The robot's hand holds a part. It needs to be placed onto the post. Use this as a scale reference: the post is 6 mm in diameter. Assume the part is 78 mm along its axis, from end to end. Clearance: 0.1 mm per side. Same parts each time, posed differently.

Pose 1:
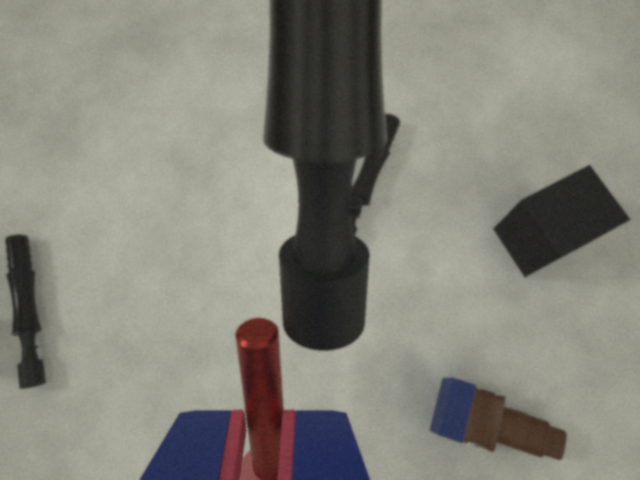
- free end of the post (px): (256, 330)
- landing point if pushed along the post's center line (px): (323, 328)

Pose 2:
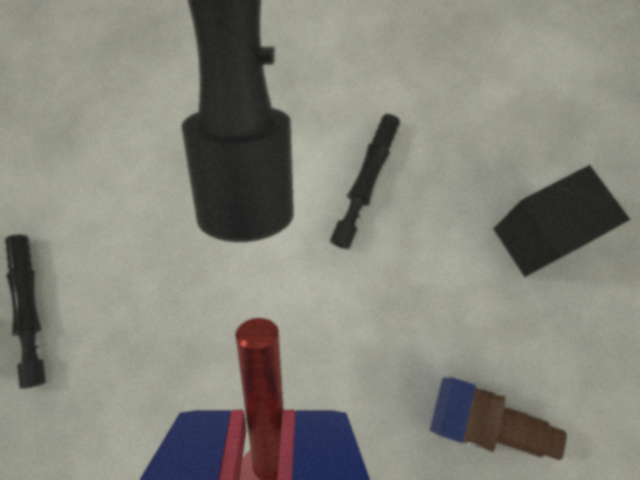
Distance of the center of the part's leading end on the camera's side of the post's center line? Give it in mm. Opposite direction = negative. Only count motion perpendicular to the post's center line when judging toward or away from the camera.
0.0
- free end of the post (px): (256, 330)
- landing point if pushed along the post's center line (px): (256, 330)

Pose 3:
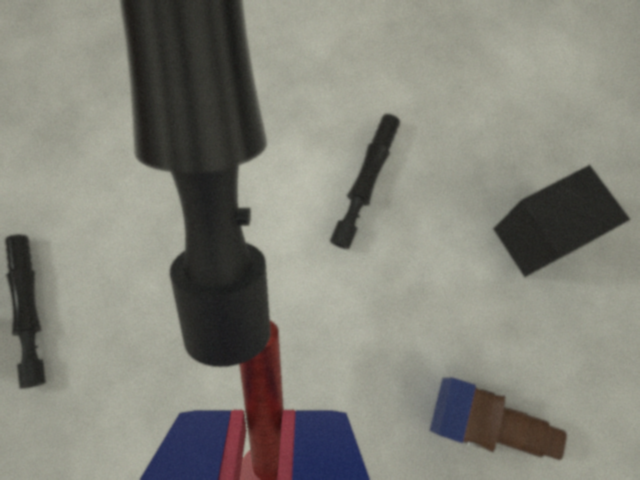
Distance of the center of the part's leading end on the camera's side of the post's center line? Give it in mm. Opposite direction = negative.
1.7
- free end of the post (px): (256, 330)
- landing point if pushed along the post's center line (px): (228, 343)

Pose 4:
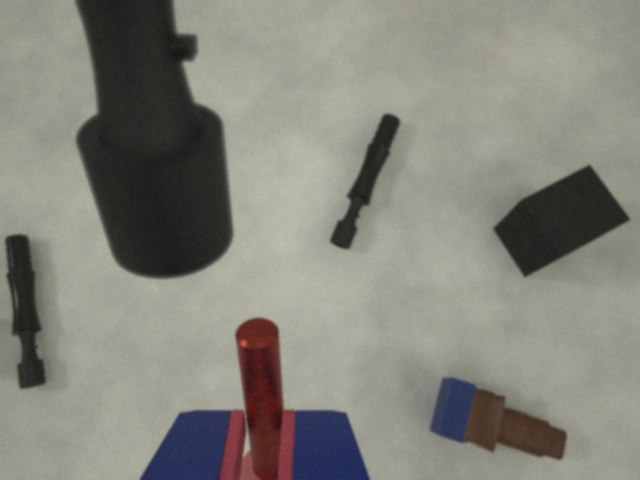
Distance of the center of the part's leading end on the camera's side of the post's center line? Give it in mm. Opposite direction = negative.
8.8
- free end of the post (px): (256, 330)
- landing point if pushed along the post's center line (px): (203, 391)

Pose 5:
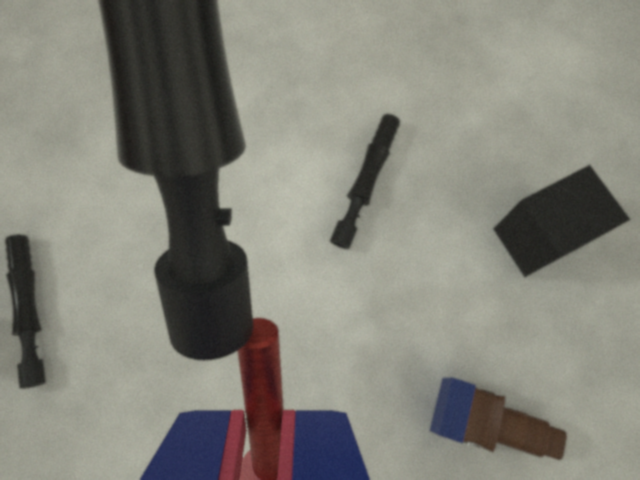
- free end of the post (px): (256, 330)
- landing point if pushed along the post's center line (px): (212, 331)

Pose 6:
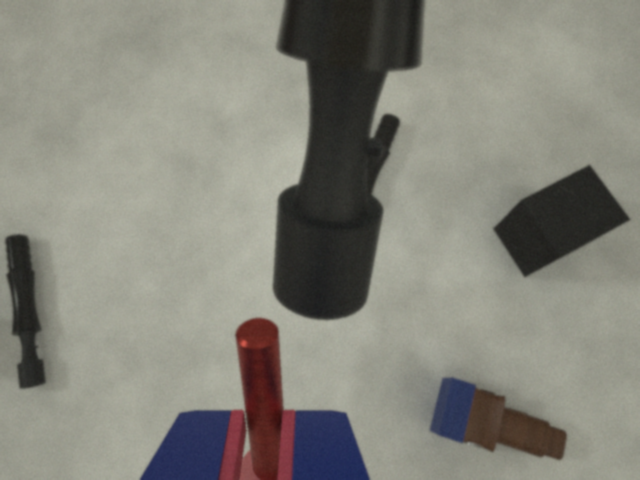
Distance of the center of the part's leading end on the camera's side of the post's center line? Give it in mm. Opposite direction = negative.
5.1
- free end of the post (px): (256, 330)
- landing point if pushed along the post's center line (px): (320, 353)

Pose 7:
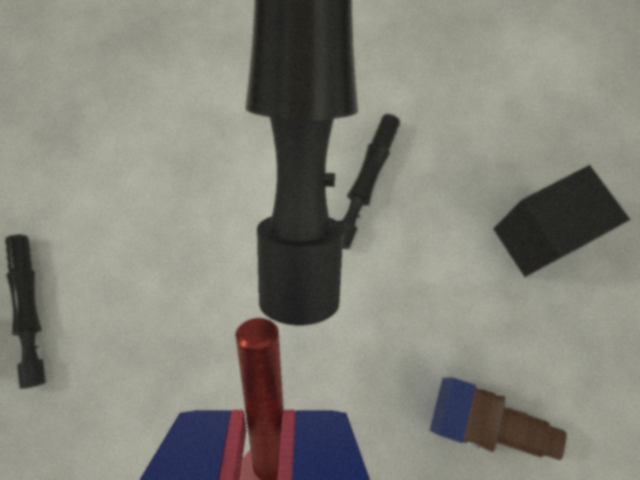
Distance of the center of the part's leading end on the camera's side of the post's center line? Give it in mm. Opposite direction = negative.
-2.2
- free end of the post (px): (256, 330)
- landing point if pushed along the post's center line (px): (299, 315)

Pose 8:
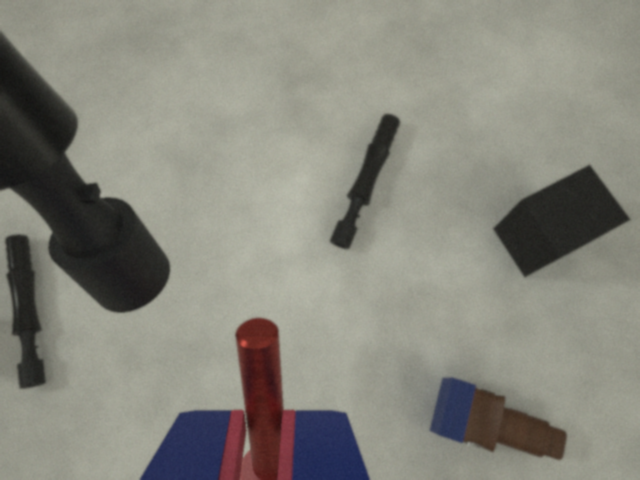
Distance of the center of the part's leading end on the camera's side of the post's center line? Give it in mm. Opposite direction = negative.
-12.1
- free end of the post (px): (256, 330)
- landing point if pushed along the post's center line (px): (138, 298)
